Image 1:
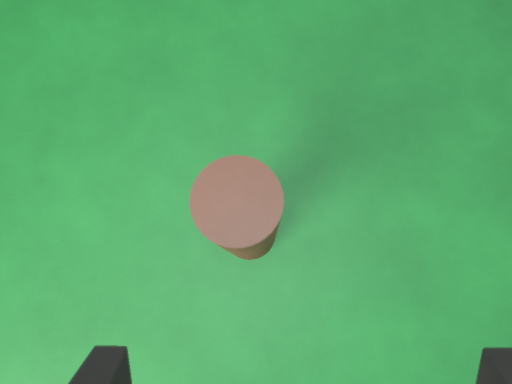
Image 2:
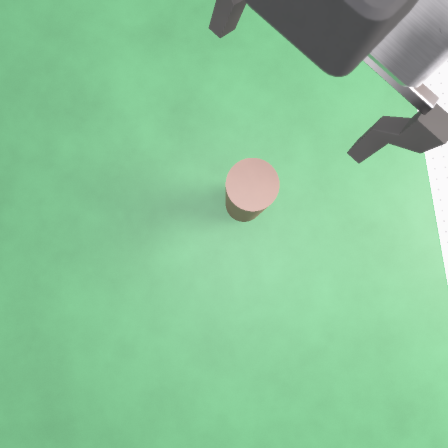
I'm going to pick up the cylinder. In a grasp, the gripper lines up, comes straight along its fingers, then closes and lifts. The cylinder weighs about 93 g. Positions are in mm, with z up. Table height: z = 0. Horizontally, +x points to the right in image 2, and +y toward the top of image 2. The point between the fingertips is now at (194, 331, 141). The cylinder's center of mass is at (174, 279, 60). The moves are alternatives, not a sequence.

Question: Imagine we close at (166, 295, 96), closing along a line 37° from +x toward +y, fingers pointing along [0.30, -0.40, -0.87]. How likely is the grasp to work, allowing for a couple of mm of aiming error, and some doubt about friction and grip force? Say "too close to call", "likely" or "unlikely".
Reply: unlikely

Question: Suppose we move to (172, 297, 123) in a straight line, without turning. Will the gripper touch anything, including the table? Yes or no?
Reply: No

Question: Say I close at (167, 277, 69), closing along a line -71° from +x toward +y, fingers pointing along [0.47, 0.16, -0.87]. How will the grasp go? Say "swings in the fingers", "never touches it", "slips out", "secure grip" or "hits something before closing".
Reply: secure grip

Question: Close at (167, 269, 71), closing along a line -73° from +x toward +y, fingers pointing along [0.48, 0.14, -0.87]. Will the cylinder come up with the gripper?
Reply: Yes

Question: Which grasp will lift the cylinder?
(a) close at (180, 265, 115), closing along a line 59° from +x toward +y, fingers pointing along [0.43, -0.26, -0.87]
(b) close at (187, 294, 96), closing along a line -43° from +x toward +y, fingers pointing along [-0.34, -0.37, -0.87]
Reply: (a)

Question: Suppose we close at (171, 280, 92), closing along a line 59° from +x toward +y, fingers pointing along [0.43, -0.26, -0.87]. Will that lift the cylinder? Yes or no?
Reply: Yes

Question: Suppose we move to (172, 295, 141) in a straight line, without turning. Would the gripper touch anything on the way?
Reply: No.
